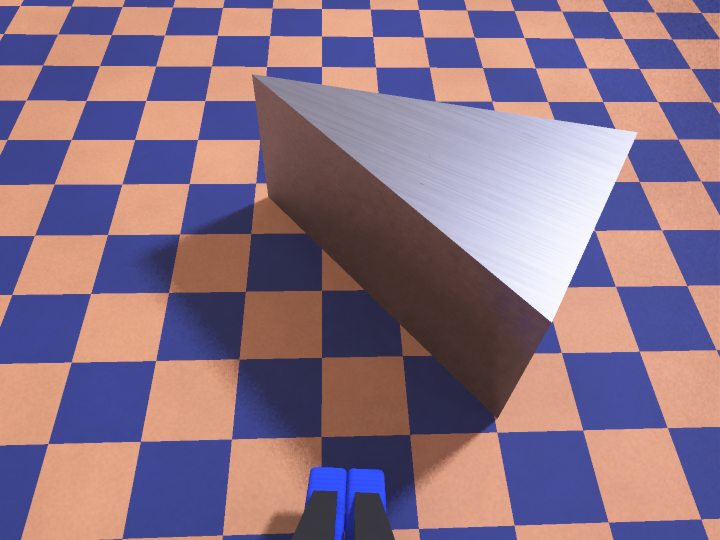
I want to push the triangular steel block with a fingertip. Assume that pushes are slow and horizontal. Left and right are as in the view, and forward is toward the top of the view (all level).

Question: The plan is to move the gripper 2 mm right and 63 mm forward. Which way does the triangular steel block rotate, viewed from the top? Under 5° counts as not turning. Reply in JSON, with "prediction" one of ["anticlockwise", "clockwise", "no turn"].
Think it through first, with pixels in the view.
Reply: The push goes from (346, 484) to (357, 237).
In the view, it goes mostly up.
The center of mass is at (453, 226). Projected to the push's height, it's at (445, 261).
The push's line passes left of the center of mass.
Pushing up, left of the center of mass, turns it clockwise.
Answer: {"prediction": "clockwise"}

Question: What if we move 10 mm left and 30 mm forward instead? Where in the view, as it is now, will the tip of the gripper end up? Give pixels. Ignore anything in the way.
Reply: (302, 349)

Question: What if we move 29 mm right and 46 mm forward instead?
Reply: (466, 293)

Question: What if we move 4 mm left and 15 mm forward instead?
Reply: (330, 410)

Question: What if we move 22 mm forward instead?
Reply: (348, 380)
